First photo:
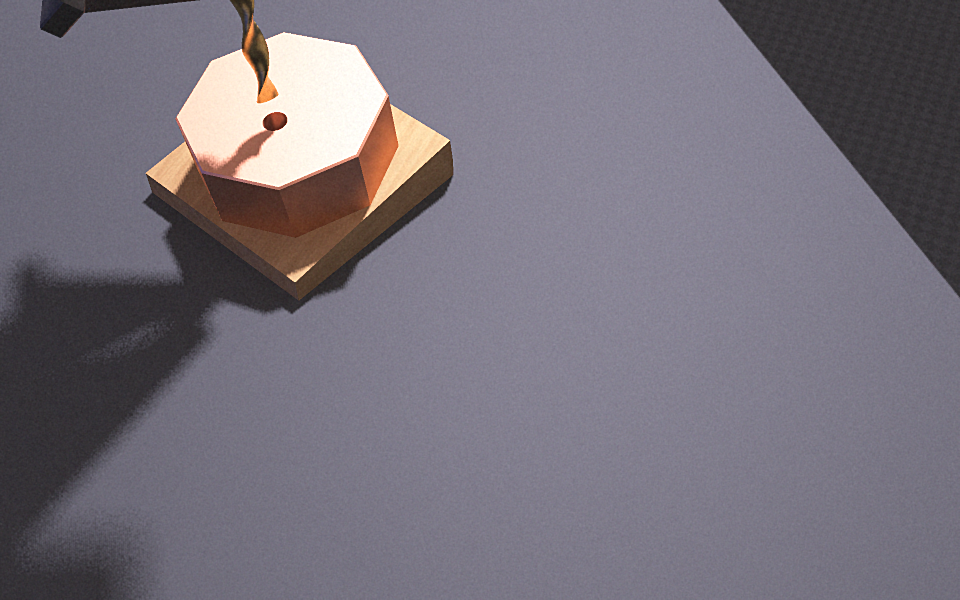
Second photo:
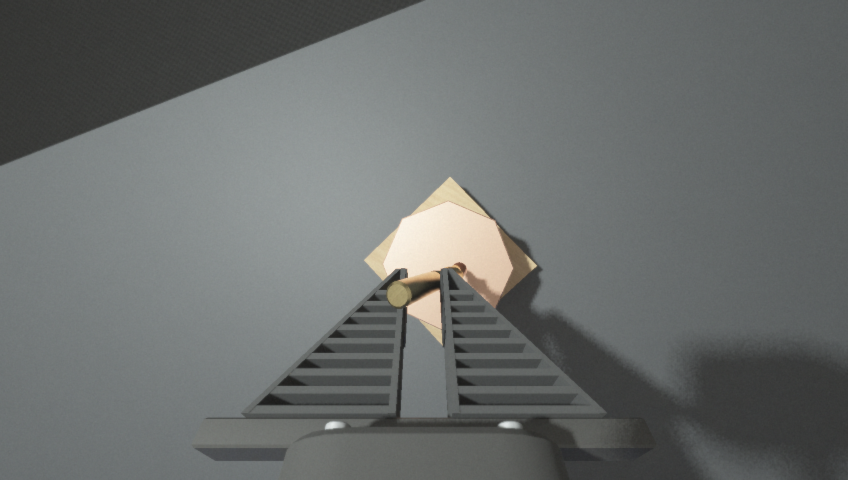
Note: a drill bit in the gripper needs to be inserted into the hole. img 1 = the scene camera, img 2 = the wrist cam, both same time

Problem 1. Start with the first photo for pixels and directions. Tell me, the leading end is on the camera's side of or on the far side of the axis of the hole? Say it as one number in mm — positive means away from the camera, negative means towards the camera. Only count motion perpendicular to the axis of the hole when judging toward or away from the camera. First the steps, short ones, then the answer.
Leading end at (267, 98), hole at (275, 121)
Gap along the axis ≈ 10.0 mm
Pushed straight in, it lands at (275, 119)
Its miss has a component of 1.4 px away from the camera
Scale that way ≈ 2.24 px/mm
Offset = 1.4 / 2.24 = 0.6 mm
Answer: 0.6

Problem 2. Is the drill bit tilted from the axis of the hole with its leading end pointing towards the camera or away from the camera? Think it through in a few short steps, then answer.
If it were straight, the drill bit would be seen about 46° from end-on
It's seen about 60° from end-on
Its tail end leans 60 - 46 = 14° away from the camera, so its leading end points towards the camera
Answer: Towards
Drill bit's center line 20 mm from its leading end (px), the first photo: (252, 41)
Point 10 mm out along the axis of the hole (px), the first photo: (267, 99)
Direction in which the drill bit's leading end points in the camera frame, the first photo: [0.10, 0.74, 0.66]
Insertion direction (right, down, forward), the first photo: [0.07, 0.56, 0.83]
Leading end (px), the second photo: (458, 271)
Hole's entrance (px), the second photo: (459, 270)
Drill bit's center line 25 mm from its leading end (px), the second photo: (443, 277)
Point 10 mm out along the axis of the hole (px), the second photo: (459, 271)
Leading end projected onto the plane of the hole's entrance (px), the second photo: (458, 270)

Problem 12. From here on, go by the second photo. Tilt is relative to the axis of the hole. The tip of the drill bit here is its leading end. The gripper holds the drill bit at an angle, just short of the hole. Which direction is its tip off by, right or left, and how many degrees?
Right, 14 degrees

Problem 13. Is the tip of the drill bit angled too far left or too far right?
Too far right
